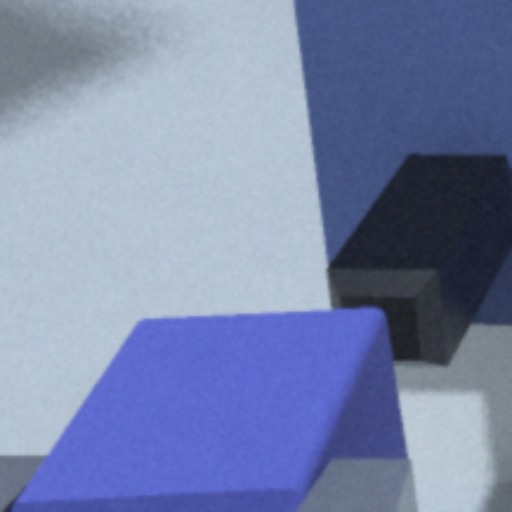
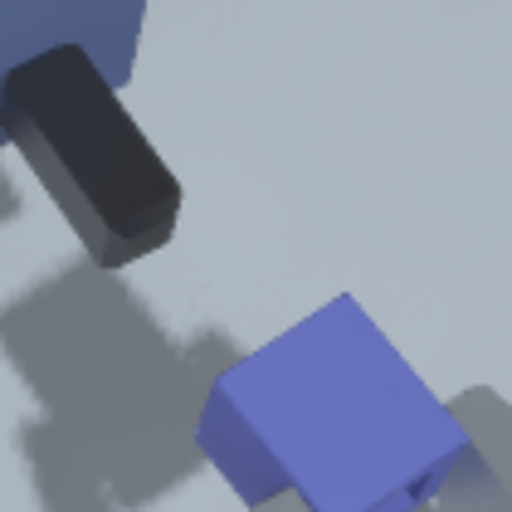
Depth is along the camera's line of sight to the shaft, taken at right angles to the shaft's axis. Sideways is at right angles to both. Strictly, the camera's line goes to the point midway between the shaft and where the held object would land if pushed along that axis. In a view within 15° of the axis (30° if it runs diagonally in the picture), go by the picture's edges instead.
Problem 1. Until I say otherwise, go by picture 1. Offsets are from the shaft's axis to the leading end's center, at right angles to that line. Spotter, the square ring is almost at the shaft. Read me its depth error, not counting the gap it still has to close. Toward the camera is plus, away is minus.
+5.8 mm
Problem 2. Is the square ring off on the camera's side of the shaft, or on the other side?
the camera's side
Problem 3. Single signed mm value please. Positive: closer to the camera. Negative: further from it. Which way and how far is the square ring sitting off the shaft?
5.8
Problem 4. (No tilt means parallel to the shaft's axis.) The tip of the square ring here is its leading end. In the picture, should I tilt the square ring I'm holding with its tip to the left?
No
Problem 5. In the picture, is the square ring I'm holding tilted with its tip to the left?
Yes
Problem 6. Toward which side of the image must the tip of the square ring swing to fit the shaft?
Right
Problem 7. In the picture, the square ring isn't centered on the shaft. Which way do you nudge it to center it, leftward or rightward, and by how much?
Rightward, 3.2 mm
